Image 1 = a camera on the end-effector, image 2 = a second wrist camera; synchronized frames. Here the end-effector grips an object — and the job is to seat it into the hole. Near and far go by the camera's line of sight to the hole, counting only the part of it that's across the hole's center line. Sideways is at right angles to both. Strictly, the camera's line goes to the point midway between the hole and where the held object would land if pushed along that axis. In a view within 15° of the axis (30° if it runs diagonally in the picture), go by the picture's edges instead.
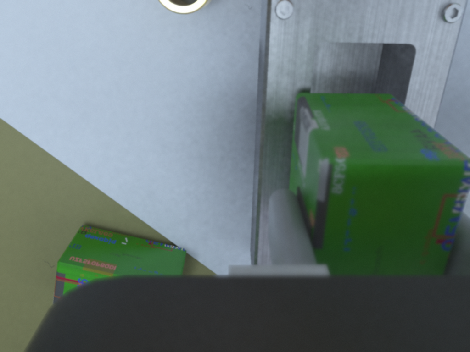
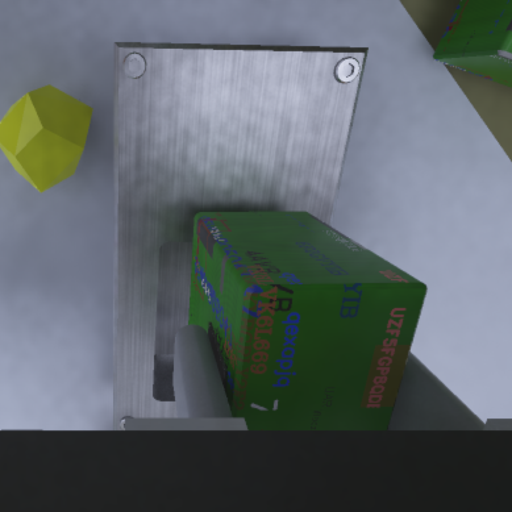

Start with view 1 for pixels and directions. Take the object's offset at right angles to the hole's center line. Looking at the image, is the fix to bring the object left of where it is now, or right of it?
The fix is to bring it right.
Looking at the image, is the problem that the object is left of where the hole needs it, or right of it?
It's left of it.
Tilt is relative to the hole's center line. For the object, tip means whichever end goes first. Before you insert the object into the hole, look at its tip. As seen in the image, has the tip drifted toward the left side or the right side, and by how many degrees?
The right side, 2 degrees
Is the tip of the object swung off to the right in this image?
Yes.
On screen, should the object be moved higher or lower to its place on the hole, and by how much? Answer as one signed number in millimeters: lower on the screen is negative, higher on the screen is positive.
+13.5 mm
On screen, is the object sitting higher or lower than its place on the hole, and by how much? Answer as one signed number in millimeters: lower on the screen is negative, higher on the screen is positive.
-13.5 mm
